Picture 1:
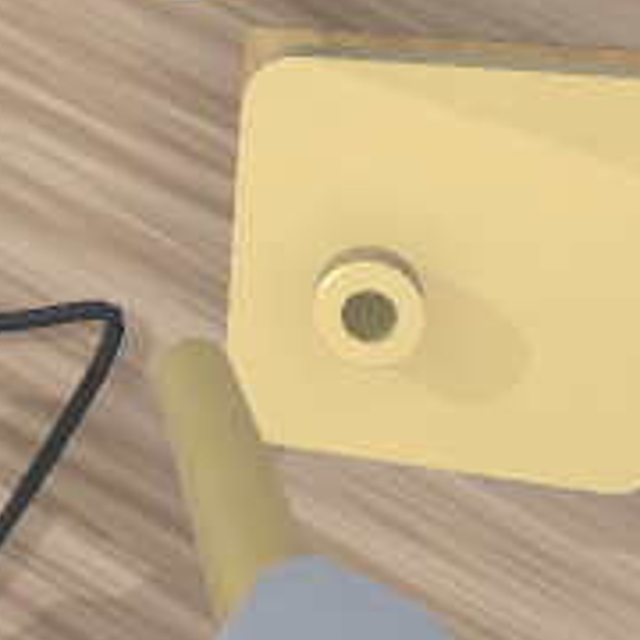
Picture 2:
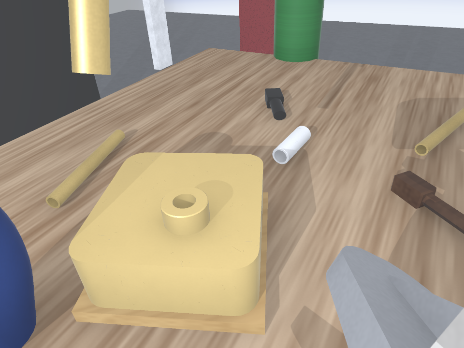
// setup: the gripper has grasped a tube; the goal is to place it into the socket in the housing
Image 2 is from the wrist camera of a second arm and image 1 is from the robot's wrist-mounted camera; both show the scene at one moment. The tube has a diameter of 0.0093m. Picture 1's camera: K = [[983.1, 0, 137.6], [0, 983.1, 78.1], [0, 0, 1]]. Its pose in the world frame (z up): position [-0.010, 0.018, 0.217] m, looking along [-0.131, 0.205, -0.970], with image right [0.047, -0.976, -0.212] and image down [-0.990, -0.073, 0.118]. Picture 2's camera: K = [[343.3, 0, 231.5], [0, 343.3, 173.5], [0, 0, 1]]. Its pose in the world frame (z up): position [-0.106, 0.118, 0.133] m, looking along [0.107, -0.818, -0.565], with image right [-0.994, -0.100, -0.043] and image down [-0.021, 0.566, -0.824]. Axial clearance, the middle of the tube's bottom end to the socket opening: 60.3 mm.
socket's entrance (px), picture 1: (369, 316)
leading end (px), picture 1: (192, 373)
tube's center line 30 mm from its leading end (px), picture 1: (249, 541)
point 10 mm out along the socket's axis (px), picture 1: (370, 337)
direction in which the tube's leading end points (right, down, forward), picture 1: [-0.12, -0.21, 0.97]
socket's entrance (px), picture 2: (184, 200)
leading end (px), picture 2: (91, 73)
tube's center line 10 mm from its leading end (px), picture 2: (90, 32)
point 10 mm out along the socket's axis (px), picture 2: (181, 181)
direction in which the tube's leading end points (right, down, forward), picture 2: [-0.07, 0.96, 0.27]
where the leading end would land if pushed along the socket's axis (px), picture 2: (137, 239)
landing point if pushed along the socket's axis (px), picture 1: (246, 235)

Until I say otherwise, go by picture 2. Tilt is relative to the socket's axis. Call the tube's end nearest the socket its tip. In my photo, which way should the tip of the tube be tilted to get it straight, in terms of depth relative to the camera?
Away from the camera

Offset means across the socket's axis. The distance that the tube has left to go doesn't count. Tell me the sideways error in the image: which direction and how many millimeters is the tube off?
Left, 20.0 mm

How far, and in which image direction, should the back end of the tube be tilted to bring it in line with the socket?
12° to the left

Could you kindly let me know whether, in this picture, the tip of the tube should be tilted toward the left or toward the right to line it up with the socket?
The tip should be tilted toward the right.

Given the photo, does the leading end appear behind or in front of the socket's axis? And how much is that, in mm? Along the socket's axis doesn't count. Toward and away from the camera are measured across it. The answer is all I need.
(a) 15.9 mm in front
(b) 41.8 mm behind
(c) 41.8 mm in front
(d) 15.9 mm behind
a

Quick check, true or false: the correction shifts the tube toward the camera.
False
